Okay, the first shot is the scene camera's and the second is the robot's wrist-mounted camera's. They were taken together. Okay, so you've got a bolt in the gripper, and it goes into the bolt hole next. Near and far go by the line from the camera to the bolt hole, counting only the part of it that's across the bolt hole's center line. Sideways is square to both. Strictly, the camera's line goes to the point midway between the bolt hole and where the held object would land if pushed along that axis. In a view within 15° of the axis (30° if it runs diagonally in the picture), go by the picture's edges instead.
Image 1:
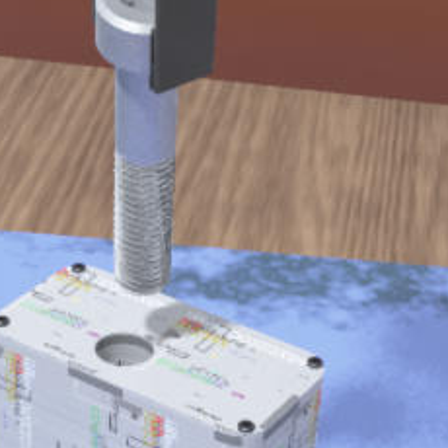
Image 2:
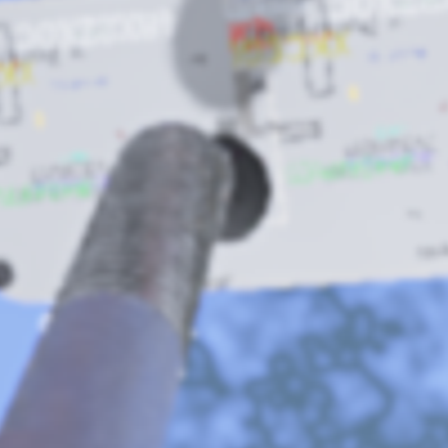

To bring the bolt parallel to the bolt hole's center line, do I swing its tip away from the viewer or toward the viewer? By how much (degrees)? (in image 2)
toward, 3°

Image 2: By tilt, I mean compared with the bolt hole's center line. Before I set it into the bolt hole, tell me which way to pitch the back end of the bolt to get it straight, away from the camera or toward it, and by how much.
Away from the camera by 3°

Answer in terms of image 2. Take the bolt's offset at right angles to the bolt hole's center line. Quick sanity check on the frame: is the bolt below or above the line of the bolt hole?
Above

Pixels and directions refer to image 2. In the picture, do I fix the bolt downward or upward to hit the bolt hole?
Fix it downward in the picture.

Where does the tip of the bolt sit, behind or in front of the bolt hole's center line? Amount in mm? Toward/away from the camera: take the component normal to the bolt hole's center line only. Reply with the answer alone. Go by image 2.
in front, 4 mm

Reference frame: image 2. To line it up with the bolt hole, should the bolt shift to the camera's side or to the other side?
the other side

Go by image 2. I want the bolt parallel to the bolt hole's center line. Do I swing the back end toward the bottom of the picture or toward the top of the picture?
up

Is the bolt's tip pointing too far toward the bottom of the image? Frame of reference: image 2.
No

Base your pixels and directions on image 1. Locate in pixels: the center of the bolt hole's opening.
(124, 348)

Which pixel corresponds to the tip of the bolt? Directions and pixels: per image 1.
(142, 275)

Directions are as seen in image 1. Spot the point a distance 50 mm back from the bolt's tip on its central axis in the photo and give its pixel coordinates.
(144, 173)

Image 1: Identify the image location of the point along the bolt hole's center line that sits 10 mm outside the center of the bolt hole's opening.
(125, 325)

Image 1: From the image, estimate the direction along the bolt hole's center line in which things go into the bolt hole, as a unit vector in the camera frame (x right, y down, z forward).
[-0.04, 0.86, 0.50]

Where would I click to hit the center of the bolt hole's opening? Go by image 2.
(217, 188)

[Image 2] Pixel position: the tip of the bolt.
(173, 173)

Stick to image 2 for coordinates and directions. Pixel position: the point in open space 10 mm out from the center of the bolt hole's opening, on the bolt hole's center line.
(200, 197)

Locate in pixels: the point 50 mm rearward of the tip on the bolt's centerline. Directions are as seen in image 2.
(125, 311)

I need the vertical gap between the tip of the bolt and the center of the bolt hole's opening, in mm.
28 mm

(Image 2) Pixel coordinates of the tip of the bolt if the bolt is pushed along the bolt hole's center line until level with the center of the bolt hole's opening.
(222, 150)

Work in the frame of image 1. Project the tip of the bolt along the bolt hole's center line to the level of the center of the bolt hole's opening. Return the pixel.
(139, 342)
